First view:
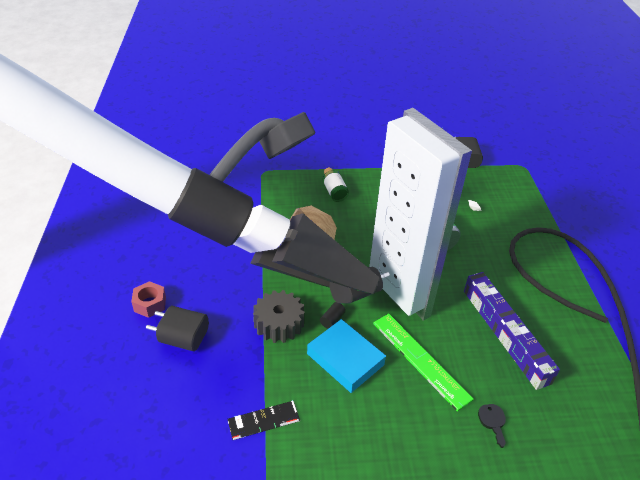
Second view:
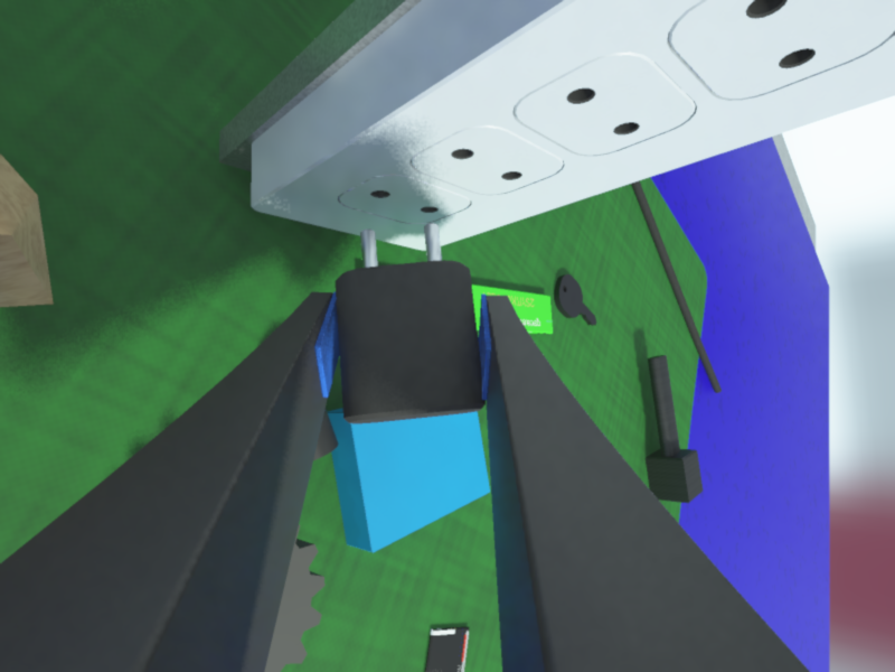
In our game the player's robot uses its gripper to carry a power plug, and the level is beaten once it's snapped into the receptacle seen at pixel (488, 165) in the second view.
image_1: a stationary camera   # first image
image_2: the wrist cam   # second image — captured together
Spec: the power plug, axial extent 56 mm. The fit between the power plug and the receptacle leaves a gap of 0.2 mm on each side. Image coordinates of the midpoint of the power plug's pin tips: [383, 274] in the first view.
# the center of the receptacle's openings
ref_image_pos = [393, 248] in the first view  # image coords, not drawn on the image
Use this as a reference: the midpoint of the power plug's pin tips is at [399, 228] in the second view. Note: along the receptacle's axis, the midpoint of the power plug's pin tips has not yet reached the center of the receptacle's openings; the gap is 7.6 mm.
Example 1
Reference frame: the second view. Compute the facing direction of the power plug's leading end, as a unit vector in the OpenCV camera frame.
[-0.10, -0.98, 0.19]
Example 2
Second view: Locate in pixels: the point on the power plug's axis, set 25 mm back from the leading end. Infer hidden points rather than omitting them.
[406, 309]
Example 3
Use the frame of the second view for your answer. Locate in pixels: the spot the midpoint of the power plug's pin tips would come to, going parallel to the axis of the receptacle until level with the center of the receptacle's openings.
[398, 203]
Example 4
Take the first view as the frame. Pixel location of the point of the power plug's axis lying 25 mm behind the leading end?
[364, 281]
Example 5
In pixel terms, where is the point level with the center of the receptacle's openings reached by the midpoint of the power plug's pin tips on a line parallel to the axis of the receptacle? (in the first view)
[389, 271]
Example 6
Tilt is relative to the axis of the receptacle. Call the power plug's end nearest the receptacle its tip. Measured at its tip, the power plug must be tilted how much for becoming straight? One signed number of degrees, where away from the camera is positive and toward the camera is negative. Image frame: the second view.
-4.3°
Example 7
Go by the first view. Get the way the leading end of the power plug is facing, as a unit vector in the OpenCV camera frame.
[0.83, -0.28, 0.48]
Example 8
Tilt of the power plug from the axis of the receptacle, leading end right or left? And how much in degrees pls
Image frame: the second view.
Left, 4.1°
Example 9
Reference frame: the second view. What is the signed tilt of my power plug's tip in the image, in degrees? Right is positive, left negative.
-4.1°
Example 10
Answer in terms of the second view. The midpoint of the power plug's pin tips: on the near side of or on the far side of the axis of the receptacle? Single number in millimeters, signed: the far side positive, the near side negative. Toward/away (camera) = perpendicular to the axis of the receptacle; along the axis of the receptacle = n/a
24.2
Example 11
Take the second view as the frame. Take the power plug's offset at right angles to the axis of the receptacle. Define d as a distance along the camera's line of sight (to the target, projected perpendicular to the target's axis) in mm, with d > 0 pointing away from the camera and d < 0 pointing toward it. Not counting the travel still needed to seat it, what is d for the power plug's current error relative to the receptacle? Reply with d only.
24.2
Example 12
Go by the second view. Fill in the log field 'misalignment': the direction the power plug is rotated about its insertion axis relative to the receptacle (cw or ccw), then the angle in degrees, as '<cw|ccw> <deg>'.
ccw 44.2
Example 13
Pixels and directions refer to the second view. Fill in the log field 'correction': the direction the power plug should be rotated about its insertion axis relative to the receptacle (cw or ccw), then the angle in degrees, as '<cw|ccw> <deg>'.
cw 44.2
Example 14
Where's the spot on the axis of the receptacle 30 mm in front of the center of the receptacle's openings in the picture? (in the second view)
[493, 281]
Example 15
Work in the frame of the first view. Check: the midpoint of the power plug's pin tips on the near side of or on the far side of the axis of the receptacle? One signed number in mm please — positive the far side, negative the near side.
28.8
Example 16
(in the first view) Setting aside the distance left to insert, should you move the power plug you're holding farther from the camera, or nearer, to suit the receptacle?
Nearer
